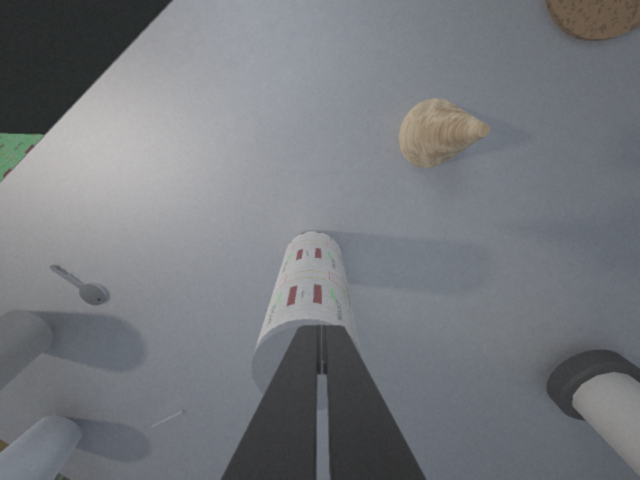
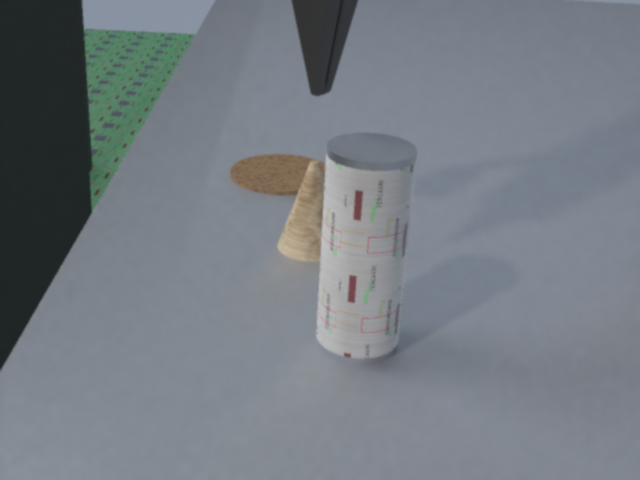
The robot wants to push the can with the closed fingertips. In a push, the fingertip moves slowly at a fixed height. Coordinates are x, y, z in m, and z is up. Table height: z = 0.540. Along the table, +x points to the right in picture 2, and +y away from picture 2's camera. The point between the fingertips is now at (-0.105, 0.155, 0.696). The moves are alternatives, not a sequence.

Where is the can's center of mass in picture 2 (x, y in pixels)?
(364, 249)

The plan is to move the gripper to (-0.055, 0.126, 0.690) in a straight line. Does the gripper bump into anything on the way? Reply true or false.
false

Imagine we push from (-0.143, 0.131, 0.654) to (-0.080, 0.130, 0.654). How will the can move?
It starts to tip over.

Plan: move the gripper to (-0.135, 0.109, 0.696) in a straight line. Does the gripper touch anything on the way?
No.

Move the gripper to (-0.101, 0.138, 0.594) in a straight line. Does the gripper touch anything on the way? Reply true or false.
true
